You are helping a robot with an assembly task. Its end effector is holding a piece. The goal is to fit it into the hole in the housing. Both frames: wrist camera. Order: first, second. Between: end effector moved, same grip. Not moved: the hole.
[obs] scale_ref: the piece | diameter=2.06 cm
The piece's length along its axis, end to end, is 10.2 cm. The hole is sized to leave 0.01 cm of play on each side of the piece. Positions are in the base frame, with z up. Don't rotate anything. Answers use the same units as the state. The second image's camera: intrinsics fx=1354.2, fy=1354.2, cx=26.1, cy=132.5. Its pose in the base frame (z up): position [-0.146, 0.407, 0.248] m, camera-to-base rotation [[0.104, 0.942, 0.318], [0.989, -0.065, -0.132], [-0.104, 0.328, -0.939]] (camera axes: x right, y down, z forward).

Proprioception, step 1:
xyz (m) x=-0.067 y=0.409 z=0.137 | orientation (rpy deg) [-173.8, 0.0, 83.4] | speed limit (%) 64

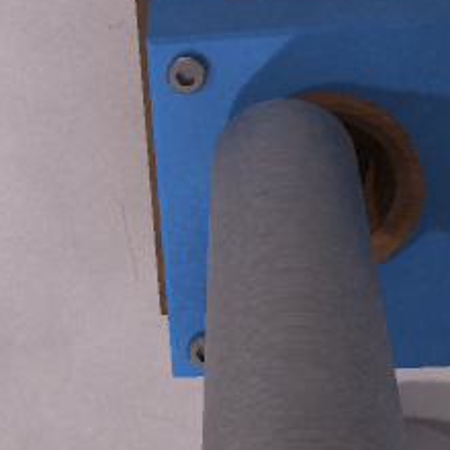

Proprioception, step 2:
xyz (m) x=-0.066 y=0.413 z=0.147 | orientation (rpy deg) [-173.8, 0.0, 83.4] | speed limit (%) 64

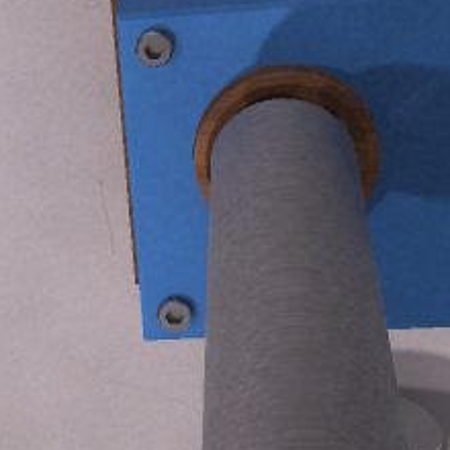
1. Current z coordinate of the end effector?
0.147 m
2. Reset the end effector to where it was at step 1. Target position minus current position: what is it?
x=-0.001 y=-0.004 z=-0.010
